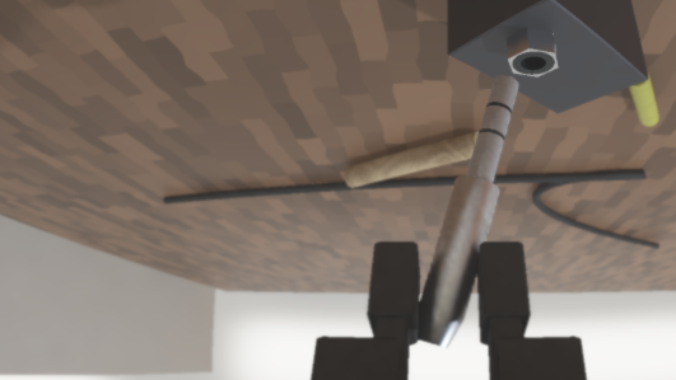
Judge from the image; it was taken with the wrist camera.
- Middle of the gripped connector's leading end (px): [507, 79]
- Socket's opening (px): [533, 63]
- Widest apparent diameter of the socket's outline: 26 px
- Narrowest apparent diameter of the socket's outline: 14 px
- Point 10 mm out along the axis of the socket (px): [536, 96]
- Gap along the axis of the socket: 4.7 mm
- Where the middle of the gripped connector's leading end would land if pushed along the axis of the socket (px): [506, 64]
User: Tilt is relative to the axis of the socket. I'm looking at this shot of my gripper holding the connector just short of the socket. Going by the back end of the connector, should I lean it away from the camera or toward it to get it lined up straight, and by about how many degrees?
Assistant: Away from the camera, 3°
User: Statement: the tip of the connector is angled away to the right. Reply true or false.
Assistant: true
